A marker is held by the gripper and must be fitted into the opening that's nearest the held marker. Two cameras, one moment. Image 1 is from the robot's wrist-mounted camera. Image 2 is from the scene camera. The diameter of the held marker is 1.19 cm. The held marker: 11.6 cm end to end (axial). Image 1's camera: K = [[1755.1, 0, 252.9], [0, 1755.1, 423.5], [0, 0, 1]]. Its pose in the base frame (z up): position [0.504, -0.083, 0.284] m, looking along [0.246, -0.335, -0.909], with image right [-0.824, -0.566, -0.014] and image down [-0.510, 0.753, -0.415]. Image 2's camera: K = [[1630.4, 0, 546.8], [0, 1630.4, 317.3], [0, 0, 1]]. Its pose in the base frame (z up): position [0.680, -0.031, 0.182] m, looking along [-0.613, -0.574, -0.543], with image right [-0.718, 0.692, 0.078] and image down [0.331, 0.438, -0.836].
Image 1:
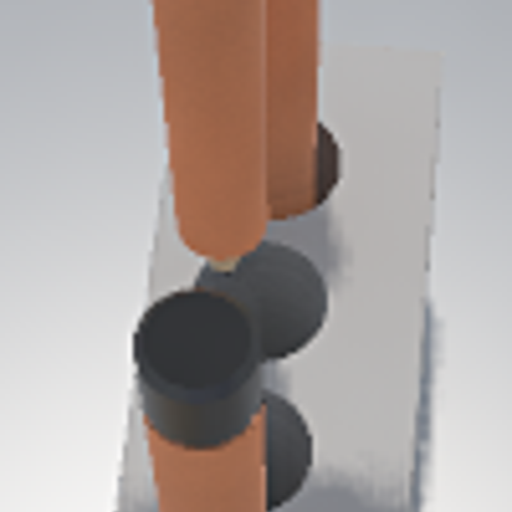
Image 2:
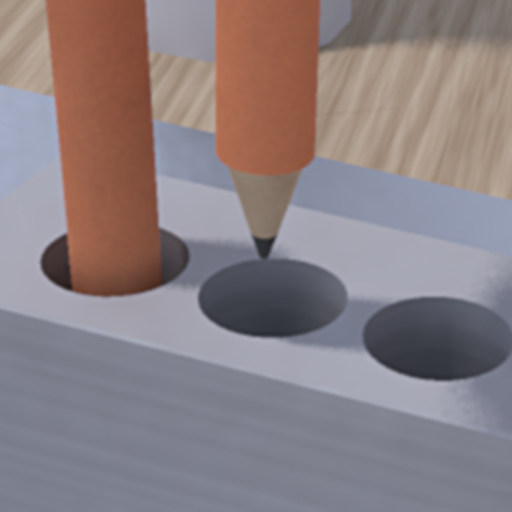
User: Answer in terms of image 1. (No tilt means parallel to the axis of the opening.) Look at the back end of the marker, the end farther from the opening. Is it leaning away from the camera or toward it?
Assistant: Toward it
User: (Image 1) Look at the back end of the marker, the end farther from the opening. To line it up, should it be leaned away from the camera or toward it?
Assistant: Away
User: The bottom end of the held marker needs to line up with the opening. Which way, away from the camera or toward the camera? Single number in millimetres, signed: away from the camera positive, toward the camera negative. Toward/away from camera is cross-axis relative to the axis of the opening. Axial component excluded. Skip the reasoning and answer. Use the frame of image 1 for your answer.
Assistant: +0.3
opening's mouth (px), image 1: (259, 300)
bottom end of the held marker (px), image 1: (224, 273)
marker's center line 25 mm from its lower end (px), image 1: (219, 178)
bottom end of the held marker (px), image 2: (263, 256)
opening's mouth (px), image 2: (273, 296)
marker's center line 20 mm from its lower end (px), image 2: (266, 113)
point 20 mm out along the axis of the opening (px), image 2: (271, 161)
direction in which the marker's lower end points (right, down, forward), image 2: [-0.11, 0.83, 0.55]
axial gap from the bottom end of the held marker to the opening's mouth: 8.9 mm
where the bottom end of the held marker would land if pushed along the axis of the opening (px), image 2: (265, 315)
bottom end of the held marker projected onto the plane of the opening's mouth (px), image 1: (226, 304)
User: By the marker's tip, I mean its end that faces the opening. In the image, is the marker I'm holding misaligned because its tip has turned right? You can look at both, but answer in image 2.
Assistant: No
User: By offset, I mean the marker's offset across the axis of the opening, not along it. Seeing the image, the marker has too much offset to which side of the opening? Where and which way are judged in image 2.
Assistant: The left
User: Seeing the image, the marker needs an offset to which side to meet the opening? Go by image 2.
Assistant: The right
